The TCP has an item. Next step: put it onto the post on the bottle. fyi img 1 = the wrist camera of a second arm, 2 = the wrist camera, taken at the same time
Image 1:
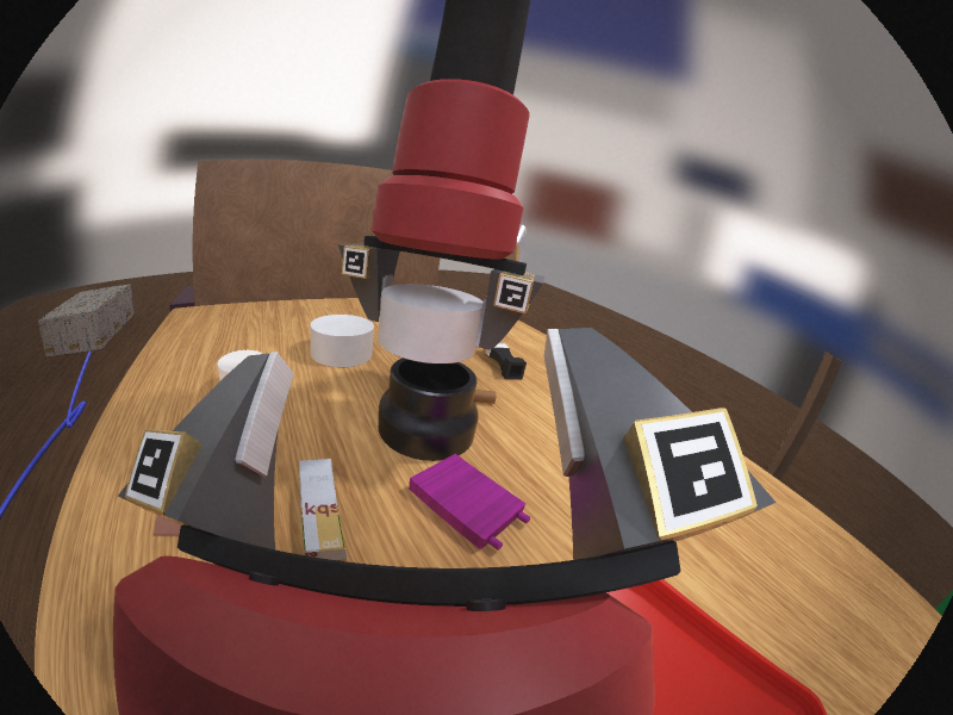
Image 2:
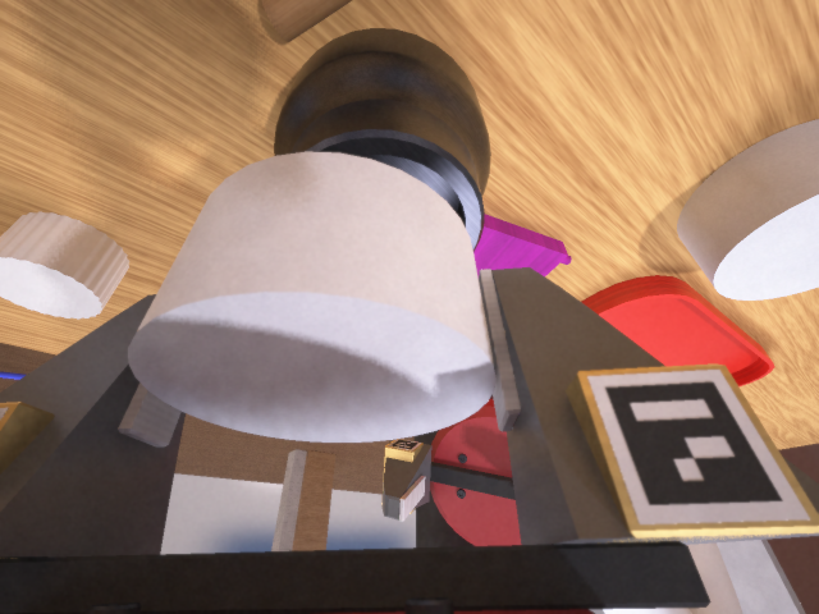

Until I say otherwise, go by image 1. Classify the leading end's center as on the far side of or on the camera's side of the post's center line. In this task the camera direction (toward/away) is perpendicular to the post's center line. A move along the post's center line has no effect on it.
Far side
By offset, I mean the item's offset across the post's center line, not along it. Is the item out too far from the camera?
Yes
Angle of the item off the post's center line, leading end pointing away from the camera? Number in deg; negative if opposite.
0.0
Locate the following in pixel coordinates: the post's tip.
(434, 371)
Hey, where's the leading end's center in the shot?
(427, 342)
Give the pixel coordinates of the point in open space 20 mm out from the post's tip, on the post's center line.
(438, 341)
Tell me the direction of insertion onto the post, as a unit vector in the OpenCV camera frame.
[-0.18, 0.90, 0.40]
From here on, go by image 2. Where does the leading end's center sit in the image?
(342, 275)
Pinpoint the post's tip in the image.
(382, 234)
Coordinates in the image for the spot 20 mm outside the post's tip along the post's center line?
(379, 294)
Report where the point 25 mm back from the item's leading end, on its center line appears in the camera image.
(329, 377)
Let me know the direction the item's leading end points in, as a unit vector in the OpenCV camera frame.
[-0.02, -0.80, 0.60]
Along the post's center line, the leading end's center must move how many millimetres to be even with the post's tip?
16.2 mm
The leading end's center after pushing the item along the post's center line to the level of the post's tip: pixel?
(349, 227)
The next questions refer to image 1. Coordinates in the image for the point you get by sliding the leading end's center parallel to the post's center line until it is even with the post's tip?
(423, 366)
